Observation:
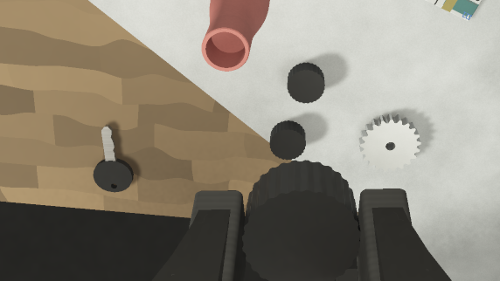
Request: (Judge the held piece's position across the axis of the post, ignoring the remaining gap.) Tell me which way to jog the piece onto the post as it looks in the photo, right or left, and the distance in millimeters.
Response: Left, 25.3 millimeters
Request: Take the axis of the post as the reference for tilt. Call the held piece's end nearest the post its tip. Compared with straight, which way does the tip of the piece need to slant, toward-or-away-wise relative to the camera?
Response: Toward the camera
